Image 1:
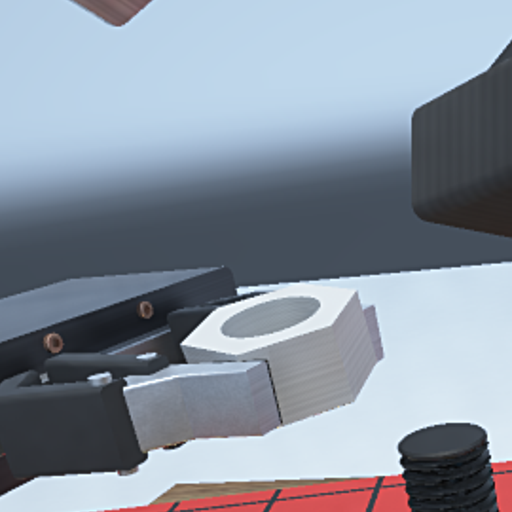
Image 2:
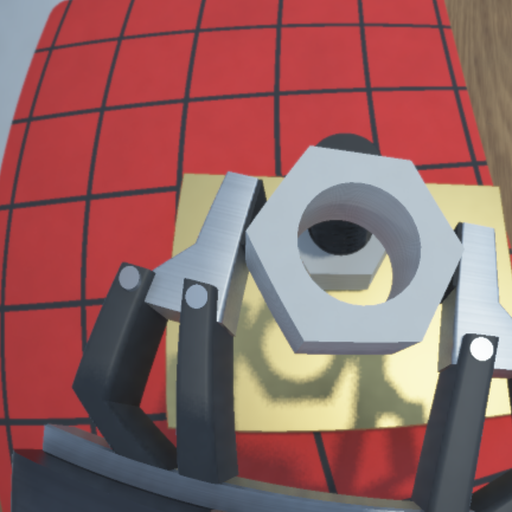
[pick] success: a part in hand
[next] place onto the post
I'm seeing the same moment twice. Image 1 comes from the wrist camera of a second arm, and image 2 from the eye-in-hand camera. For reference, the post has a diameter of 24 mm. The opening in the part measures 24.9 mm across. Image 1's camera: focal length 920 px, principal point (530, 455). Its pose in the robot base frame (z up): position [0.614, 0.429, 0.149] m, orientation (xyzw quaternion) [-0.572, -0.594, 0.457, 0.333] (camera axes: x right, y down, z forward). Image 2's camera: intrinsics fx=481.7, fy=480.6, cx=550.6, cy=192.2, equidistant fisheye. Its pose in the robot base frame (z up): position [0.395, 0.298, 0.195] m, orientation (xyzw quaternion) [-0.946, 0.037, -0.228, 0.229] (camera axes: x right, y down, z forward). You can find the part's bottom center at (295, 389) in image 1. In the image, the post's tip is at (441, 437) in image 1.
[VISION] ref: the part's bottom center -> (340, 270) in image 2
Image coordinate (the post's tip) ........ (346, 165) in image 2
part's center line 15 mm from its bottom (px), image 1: (277, 336)
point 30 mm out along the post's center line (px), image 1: (421, 322)
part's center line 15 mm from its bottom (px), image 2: (354, 250)
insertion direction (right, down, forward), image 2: [-0.41, 0.45, 0.79]
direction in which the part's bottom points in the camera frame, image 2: [-0.56, 0.41, 0.72]
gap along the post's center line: 15.4 mm
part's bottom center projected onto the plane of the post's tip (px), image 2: (339, 289)
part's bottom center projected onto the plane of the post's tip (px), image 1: (308, 445)
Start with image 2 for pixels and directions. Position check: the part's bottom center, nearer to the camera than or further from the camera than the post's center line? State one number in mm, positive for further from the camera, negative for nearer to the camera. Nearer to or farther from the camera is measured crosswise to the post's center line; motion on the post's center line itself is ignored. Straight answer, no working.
-36.5
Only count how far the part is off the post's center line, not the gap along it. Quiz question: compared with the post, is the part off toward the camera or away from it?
Toward it
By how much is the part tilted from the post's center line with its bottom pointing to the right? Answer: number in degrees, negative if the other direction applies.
-10
